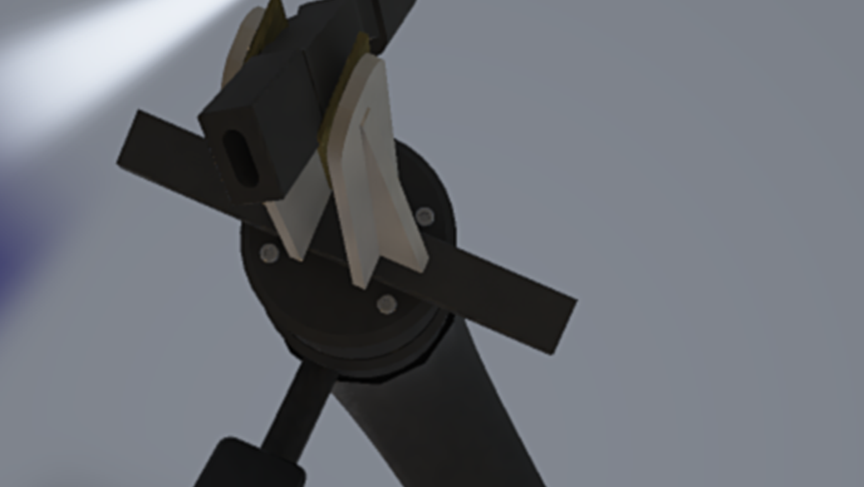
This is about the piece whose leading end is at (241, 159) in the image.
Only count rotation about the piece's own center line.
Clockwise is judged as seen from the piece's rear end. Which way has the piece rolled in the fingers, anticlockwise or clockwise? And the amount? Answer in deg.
clockwise, 31°
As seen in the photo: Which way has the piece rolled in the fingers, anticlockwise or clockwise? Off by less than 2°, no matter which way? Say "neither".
anticlockwise
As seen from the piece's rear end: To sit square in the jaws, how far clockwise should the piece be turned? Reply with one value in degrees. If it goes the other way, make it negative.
-31
